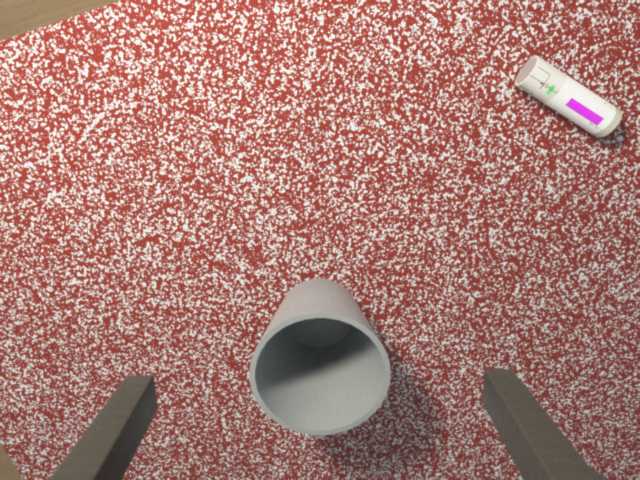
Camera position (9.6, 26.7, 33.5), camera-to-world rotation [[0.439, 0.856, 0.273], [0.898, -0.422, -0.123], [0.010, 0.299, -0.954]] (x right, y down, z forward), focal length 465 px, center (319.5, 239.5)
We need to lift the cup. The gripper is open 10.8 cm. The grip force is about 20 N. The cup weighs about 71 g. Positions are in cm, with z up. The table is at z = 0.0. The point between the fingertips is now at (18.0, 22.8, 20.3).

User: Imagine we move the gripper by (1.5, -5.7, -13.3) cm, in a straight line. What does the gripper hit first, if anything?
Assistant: The cup

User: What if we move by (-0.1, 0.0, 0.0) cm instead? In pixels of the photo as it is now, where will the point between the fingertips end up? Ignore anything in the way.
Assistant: (318, 387)

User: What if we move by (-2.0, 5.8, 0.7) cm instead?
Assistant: (469, 276)
